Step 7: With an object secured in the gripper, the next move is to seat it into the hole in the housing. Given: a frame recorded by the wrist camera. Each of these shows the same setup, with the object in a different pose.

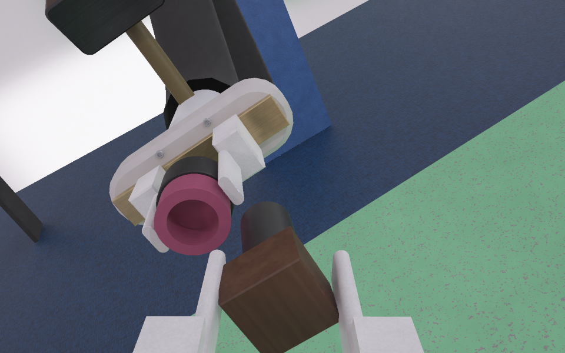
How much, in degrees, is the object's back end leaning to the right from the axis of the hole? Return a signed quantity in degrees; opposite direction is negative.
0

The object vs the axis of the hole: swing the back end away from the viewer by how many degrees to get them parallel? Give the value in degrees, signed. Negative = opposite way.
0

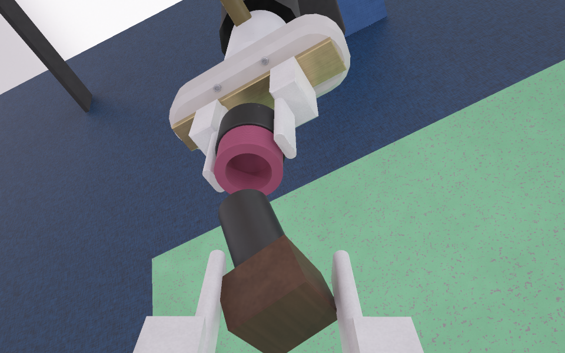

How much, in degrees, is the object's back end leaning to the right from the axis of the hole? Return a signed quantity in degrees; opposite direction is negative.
+18

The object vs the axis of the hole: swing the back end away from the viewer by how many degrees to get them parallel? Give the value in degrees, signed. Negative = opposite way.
+3

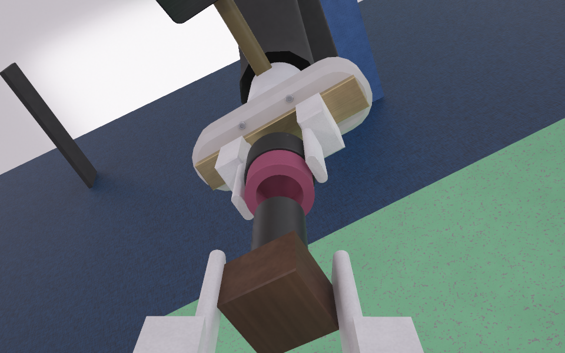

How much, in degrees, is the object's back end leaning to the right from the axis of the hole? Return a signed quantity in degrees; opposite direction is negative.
0

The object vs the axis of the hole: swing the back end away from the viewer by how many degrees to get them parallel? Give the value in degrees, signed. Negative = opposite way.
0

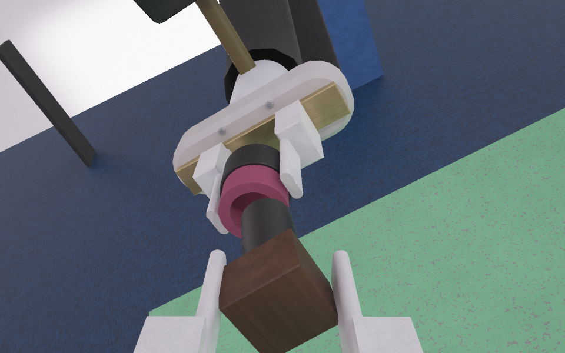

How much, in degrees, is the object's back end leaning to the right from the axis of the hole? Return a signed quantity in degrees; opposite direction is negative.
+7

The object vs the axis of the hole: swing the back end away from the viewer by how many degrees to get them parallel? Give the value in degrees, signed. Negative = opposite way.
+5

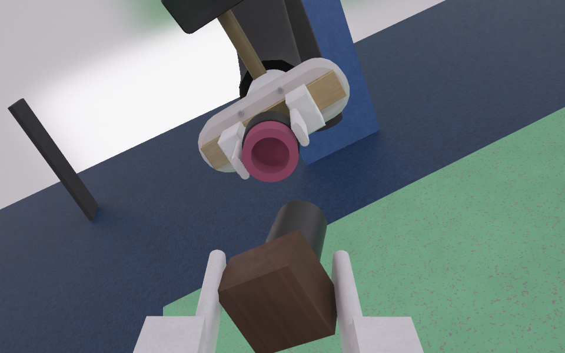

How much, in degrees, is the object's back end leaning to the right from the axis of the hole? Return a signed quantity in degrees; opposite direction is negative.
-12

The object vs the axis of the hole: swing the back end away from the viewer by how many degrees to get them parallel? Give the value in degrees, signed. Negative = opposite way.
-2
